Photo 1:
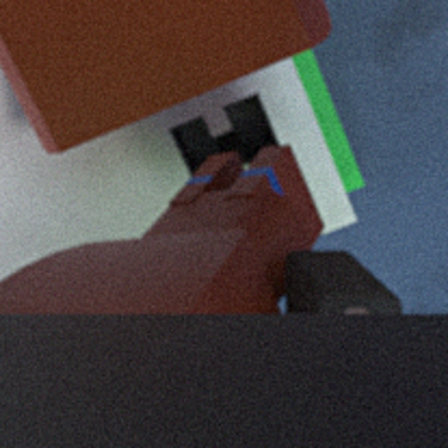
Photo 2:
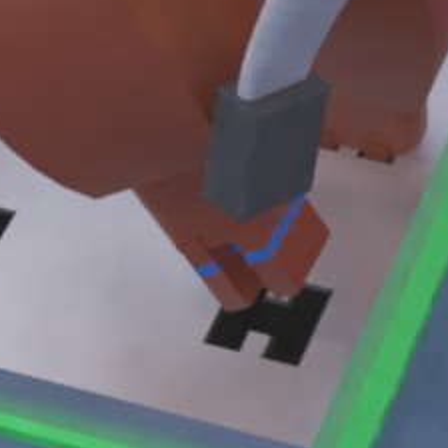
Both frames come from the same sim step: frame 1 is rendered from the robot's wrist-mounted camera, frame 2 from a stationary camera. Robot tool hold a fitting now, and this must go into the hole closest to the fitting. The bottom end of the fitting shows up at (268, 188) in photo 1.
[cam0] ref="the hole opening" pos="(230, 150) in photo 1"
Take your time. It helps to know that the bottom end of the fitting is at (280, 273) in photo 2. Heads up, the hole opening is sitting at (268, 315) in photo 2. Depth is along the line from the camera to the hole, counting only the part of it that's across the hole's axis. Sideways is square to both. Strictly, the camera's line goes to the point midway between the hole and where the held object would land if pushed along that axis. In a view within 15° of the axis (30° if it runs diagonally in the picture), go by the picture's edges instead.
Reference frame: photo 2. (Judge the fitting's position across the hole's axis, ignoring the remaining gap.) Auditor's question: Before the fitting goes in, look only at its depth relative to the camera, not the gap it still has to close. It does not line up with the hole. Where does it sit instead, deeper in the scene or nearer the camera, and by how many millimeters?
Nearer the camera, 3 mm

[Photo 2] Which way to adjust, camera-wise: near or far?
Far.

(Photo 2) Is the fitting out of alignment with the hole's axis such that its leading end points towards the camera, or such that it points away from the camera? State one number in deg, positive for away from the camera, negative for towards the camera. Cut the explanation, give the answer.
-23

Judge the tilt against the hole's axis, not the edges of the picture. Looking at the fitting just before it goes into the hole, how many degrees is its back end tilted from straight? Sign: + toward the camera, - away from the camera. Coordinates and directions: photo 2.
-23°

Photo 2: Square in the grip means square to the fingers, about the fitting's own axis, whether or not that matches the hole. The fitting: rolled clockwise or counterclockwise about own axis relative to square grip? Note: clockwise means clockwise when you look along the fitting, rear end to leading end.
counterclockwise

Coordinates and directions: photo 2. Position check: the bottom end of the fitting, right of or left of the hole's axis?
right

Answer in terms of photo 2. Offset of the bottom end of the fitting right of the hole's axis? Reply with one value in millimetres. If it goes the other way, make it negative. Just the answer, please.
3
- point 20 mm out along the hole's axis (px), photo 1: (250, 206)
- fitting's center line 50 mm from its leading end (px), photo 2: (107, 39)
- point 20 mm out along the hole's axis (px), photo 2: (259, 241)
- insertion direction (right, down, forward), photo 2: [-0.02, 0.68, 0.73]
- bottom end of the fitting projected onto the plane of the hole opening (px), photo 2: (286, 327)
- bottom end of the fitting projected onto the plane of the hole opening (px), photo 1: (252, 149)
